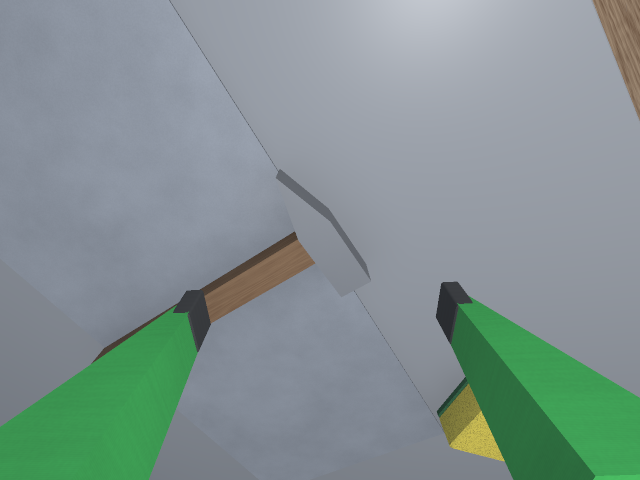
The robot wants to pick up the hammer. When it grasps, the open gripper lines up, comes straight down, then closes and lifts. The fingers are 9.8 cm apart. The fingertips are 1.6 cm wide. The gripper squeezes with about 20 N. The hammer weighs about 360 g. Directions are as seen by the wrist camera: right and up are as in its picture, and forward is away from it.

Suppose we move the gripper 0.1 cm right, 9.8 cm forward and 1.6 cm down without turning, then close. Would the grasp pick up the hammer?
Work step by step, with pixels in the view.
Open fingertips: (257, 300) and (389, 296)
Their height above the table: 1.2 cm
Way in: a finger hits the hammer at (253, 296).
Answer: No

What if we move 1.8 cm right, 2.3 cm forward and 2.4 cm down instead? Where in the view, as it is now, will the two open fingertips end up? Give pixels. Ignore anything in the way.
(260, 346) and (456, 340)

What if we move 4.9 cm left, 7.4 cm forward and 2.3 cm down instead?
(173, 317) and (321, 312)
